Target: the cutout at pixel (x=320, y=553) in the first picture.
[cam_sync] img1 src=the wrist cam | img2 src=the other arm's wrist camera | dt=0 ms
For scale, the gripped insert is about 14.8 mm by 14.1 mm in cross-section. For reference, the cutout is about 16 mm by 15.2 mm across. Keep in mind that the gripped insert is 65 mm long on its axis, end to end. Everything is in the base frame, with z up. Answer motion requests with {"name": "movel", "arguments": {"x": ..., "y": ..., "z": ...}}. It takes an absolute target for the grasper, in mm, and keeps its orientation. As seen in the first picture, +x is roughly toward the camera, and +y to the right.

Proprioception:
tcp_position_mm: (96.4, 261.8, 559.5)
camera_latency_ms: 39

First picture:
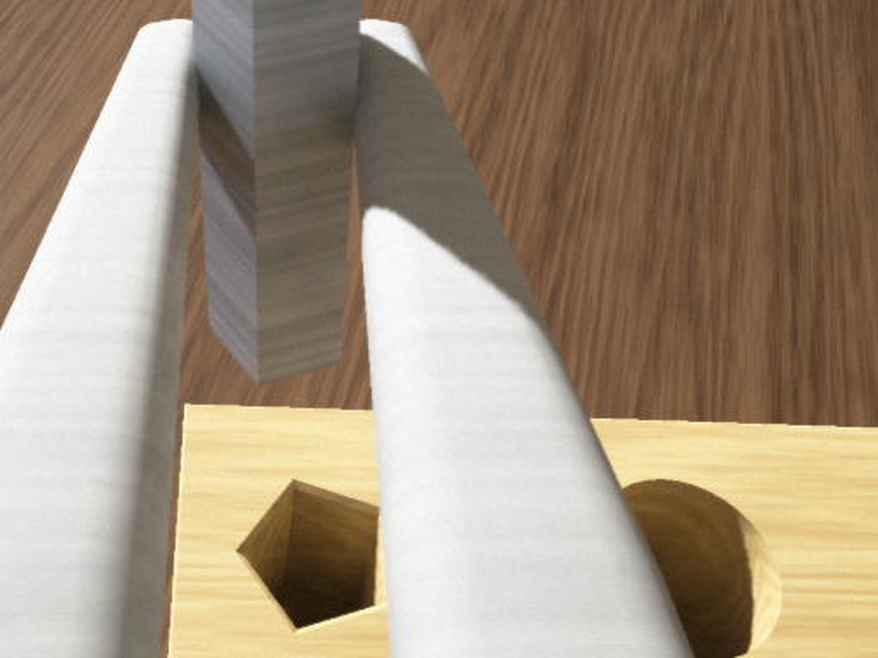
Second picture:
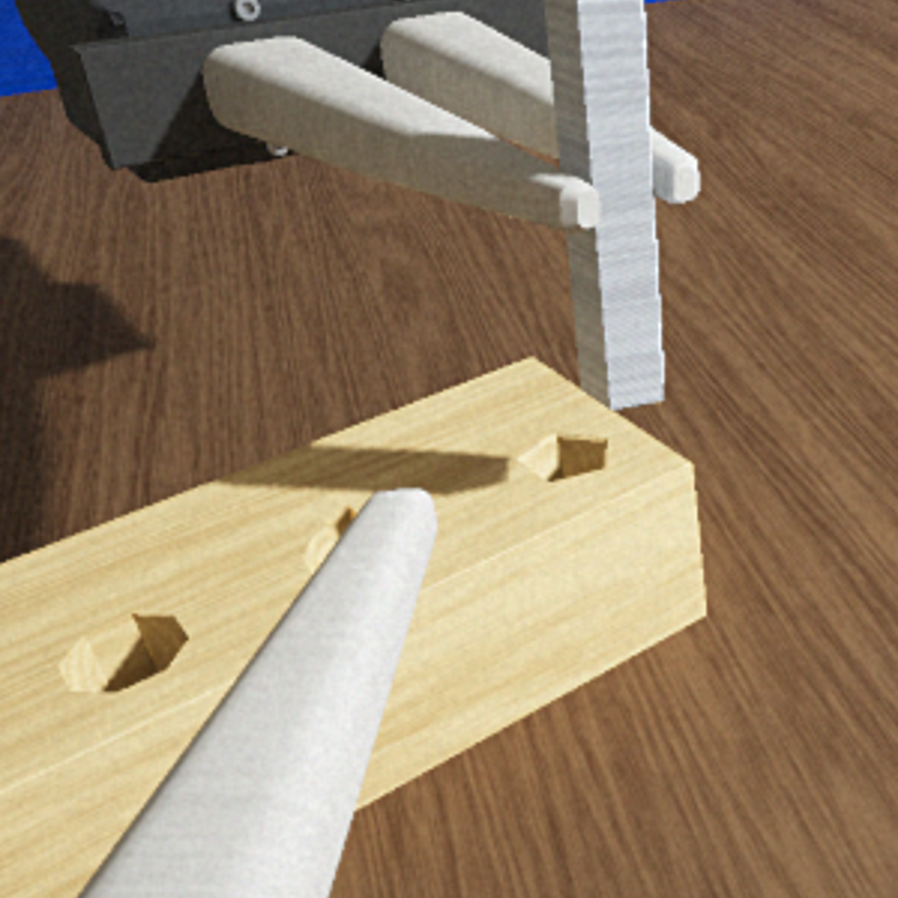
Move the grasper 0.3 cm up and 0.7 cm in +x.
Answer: {"name": "movel", "arguments": {"x": 103.4, "y": 261.8, "z": 562.5}}
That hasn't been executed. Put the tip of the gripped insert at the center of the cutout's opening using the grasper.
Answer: {"name": "movel", "arguments": {"x": 112.1, "y": 267.2, "z": 541.6}}
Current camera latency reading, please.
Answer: 39 ms
